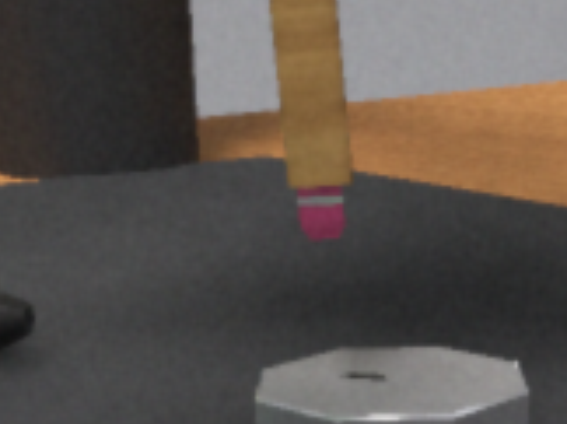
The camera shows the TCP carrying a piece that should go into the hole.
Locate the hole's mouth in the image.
(364, 375)
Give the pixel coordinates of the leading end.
(326, 238)
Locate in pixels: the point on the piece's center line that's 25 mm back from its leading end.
(306, 38)
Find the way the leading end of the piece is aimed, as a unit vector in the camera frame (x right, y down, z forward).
[0.07, 0.95, 0.30]
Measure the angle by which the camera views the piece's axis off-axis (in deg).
81°
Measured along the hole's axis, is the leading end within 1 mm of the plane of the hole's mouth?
No
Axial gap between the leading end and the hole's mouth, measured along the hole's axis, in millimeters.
18.4 mm
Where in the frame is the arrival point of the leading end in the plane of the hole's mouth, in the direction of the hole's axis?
(331, 376)
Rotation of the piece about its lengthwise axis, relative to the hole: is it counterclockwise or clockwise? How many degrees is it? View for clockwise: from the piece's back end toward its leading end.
Can't tell exactly from this view: probably between 9° clockwise and 28° counterclockwise. I'd look again from closer, or from another side.
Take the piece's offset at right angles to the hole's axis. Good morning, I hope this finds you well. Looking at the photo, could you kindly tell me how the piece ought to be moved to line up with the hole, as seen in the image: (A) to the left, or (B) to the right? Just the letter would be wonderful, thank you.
B
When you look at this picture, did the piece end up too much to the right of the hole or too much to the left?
left
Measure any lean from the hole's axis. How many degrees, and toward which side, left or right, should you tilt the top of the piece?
3 degrees, right
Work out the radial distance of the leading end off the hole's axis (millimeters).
4.4 mm
